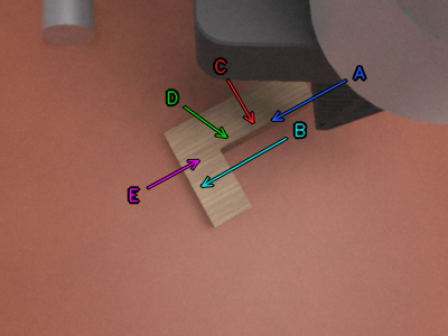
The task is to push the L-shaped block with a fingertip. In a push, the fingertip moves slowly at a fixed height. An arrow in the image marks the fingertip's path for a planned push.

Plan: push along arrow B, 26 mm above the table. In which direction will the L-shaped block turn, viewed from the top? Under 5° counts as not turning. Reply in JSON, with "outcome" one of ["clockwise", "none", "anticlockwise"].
{"outcome": "clockwise"}
